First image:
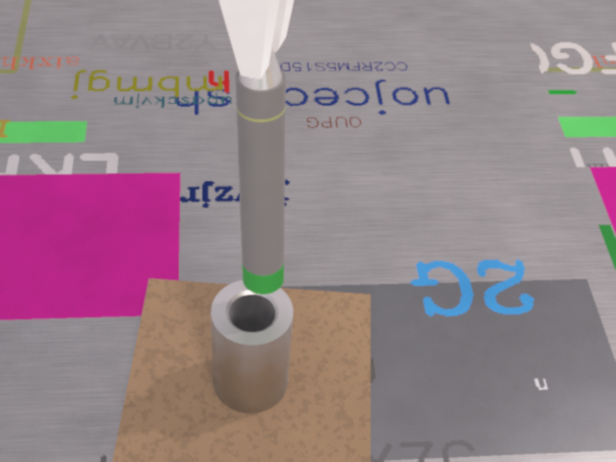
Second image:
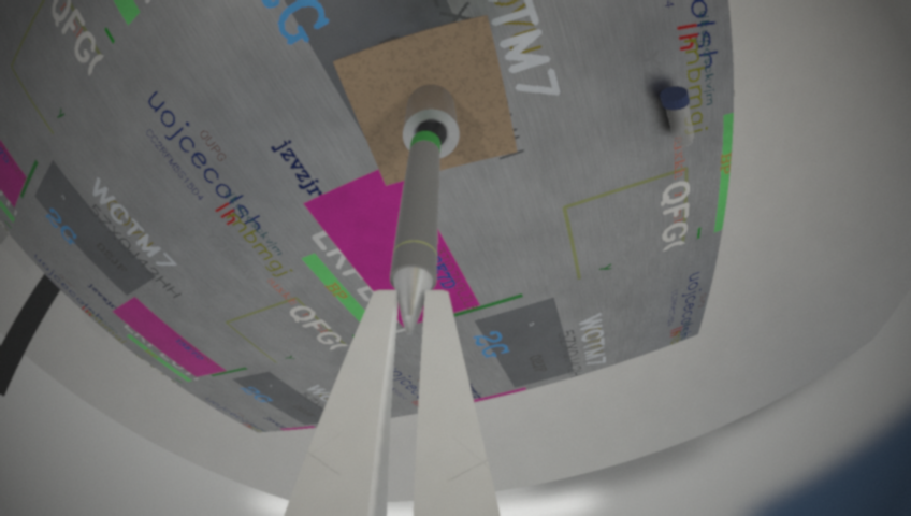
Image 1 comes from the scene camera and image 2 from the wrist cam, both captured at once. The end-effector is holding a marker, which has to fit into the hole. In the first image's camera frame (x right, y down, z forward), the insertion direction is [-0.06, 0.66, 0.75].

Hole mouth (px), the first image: [252, 311]
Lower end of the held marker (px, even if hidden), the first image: [263, 280]
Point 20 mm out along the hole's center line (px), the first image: [253, 278]
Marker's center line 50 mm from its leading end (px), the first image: [261, 179]
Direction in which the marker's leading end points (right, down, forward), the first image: [-0.02, 0.70, 0.71]
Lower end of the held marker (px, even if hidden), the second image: [425, 143]
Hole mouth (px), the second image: [431, 135]
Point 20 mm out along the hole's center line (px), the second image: [431, 151]
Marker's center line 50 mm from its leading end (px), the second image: [419, 202]
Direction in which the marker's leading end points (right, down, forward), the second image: [0.00, -0.72, 0.69]
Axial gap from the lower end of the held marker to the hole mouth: 16.6 mm
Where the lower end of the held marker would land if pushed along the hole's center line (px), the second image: [425, 130]
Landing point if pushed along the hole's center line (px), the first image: [262, 307]

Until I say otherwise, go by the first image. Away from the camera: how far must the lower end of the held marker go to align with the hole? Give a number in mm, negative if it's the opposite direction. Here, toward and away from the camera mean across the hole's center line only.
-1.7

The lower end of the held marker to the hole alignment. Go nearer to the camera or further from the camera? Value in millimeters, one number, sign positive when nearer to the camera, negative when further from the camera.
1.7

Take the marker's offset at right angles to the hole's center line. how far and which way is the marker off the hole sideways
3.8 mm right

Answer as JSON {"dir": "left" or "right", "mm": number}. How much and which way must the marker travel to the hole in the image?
{"dir": "left", "mm": 3.8}

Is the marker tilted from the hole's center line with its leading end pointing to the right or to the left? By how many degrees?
Right, 2°

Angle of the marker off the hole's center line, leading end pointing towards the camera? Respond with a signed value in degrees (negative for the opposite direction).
3

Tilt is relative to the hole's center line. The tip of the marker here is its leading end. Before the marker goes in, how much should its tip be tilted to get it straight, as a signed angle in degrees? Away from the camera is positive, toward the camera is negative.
+3°

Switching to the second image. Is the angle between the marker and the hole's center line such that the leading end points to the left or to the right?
Right

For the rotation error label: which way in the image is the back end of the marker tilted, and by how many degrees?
Left, 2°
